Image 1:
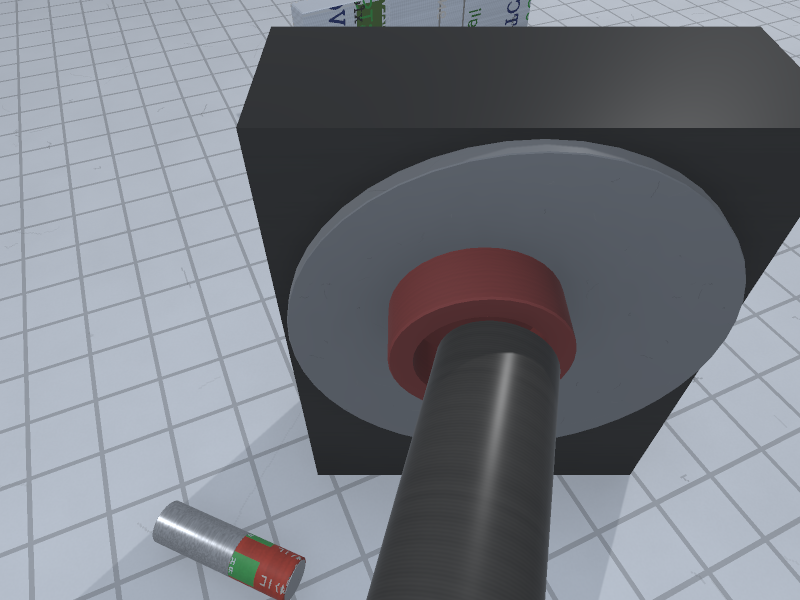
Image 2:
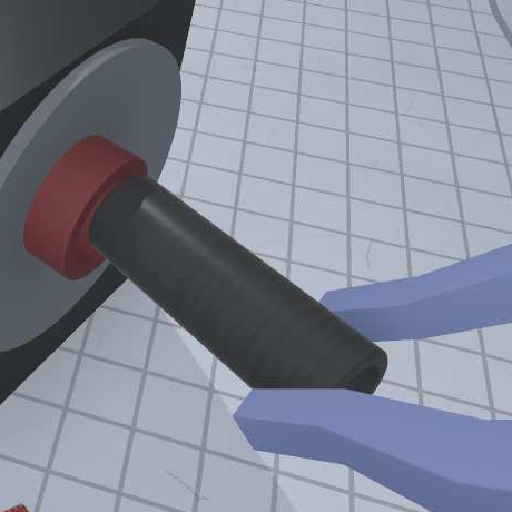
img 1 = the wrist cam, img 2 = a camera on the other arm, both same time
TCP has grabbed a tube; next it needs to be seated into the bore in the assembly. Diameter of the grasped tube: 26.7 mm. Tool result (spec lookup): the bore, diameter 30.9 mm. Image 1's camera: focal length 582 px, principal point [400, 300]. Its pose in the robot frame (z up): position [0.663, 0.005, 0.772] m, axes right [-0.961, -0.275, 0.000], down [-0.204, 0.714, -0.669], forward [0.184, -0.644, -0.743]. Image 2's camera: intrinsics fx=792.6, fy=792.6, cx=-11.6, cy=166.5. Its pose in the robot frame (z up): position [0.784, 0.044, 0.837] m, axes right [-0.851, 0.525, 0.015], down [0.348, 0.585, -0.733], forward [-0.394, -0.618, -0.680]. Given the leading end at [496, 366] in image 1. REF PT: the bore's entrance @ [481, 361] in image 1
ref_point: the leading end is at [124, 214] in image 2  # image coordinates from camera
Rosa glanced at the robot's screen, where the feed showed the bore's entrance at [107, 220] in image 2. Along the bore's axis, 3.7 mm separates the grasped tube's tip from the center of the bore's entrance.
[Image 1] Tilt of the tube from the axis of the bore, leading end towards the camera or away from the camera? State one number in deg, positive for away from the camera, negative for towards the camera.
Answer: 8.5

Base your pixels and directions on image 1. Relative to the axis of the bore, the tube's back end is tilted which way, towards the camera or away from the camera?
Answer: towards

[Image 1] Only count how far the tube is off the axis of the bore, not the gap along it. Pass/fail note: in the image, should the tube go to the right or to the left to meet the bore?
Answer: To the left

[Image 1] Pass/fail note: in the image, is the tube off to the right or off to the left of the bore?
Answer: Off to the right

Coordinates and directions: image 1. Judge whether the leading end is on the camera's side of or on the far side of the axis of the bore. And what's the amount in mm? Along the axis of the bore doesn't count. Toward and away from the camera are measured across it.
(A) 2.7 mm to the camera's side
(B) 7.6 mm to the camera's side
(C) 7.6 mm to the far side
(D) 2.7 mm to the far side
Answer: A

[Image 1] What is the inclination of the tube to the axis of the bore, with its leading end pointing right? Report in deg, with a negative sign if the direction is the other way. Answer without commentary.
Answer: 13.0

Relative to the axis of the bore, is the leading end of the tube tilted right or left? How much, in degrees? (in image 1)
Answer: right, 13.0 deg
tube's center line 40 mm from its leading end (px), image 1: [466, 540]
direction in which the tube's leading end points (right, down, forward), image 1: [0.25, -0.65, 0.72]
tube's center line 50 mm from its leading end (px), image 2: [255, 321]
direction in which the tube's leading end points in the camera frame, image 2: [-0.55, -0.50, 0.67]
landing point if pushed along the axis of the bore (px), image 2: [113, 208]
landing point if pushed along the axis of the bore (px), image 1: [494, 352]
